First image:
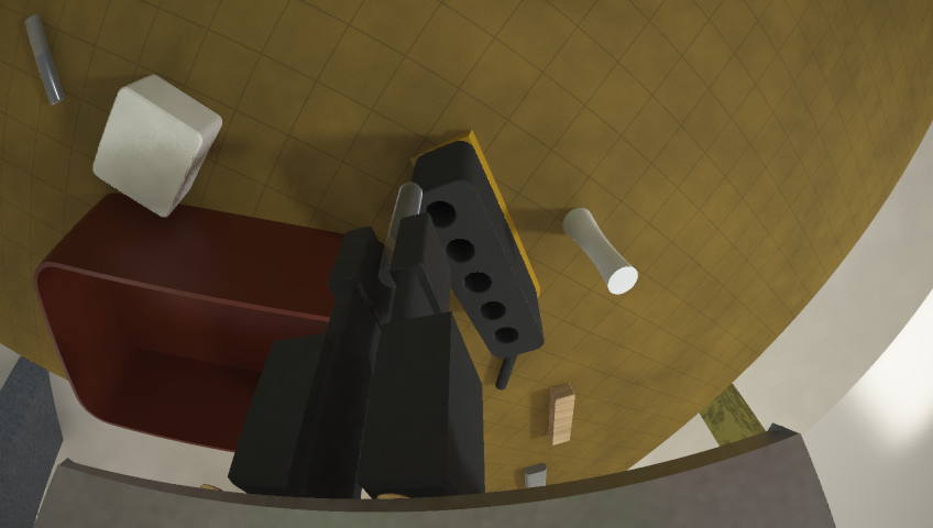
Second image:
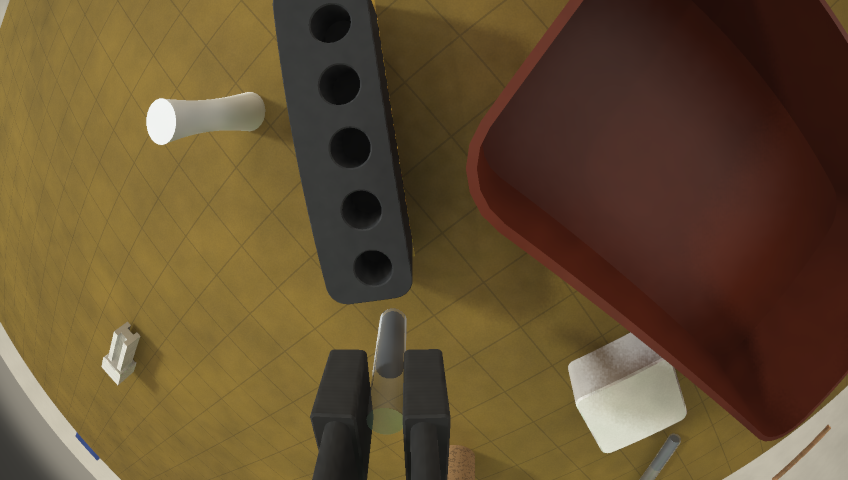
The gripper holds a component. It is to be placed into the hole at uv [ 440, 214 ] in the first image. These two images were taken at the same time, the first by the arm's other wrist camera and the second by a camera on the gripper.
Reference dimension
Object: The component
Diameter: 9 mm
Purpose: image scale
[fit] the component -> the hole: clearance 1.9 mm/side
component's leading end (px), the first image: (411, 191)
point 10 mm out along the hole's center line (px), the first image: (438, 228)
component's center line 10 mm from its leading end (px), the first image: (407, 205)
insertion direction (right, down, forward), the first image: [0.00, -0.64, 0.77]
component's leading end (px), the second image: (393, 318)
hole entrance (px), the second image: (373, 268)
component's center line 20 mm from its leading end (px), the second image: (390, 352)
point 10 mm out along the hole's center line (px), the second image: (370, 280)
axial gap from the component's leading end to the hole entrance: 5.2 mm
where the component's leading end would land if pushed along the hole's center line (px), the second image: (393, 311)
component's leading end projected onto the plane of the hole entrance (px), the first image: (412, 184)
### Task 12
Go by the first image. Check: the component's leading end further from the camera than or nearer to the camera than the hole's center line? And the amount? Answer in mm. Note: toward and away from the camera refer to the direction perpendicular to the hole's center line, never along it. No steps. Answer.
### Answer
12.0 mm nearer
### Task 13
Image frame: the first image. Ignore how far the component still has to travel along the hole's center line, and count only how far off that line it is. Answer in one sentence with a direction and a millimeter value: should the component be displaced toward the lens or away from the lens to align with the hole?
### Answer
It should be displaced 12.0 mm away from the lens.
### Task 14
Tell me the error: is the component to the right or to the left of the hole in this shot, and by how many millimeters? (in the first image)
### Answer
To the left, 12.7 millimeters
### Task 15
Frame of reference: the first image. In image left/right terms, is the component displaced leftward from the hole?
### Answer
Yes
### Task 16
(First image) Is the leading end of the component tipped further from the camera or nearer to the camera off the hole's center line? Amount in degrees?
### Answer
0.0 degrees
